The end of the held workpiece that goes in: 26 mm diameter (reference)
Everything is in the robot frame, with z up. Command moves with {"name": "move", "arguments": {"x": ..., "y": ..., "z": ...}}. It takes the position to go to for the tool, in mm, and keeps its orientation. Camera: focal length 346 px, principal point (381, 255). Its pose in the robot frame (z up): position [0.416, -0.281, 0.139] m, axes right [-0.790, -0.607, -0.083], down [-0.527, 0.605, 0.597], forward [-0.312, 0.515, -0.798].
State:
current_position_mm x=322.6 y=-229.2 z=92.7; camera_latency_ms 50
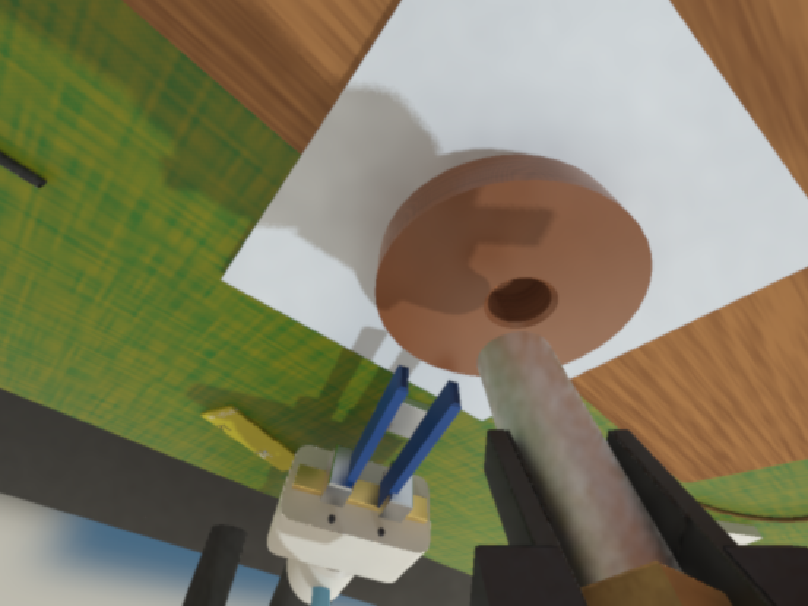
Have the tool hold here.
{"name": "move", "arguments": {"x": 322.6, "y": -229.2, "z": 92.7}}
